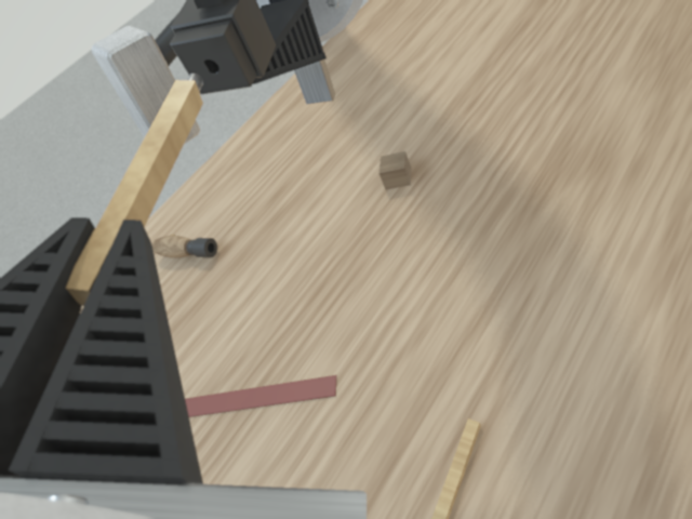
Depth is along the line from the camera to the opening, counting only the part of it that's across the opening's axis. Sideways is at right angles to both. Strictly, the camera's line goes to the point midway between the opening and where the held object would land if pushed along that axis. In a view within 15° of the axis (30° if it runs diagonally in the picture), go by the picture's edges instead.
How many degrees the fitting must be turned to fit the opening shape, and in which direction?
11.8° counterclockwise

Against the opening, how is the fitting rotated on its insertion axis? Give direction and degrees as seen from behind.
Clockwise 11.8°

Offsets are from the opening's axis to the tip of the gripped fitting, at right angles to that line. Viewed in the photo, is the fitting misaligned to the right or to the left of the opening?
Left

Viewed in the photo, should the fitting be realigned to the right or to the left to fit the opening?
Right

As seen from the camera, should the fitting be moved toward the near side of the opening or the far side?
far

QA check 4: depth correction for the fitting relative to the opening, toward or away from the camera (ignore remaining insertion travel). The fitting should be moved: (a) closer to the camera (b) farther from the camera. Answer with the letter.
b
